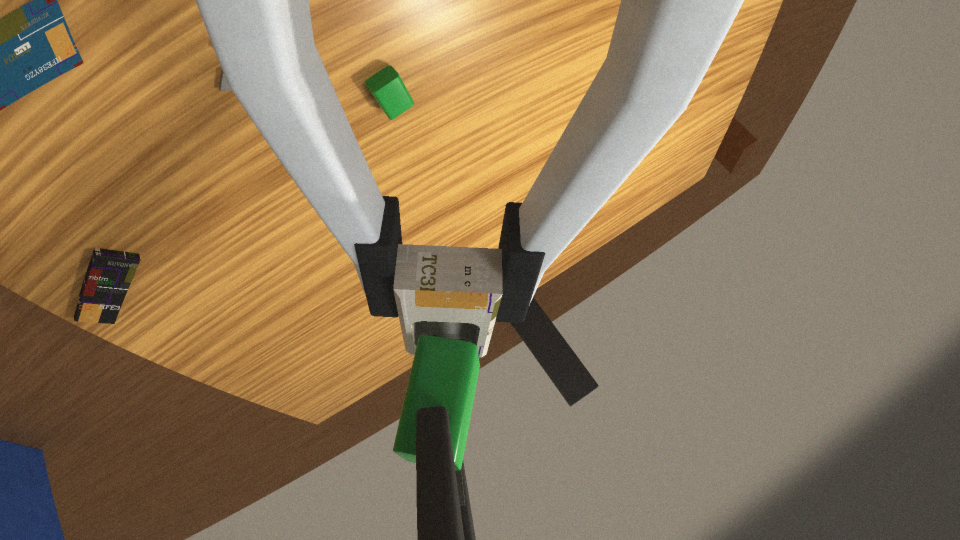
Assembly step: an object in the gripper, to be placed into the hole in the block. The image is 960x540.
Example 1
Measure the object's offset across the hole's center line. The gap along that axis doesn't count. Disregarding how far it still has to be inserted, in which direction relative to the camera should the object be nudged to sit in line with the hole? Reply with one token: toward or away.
toward
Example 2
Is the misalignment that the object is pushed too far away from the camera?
Yes
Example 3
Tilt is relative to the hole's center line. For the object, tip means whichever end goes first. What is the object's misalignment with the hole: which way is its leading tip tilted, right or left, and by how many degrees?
Right, 9 degrees
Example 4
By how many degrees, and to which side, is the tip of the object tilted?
9° to the right
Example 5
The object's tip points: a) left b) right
b
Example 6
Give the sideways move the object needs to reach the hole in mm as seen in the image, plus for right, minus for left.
-2 mm
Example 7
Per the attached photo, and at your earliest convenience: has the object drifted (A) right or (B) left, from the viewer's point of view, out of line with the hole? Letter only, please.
A
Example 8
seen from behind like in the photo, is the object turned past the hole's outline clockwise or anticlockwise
anticlockwise
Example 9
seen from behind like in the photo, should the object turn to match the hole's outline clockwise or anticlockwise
clockwise
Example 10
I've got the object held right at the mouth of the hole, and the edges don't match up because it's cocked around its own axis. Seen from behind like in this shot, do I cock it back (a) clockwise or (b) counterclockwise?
a
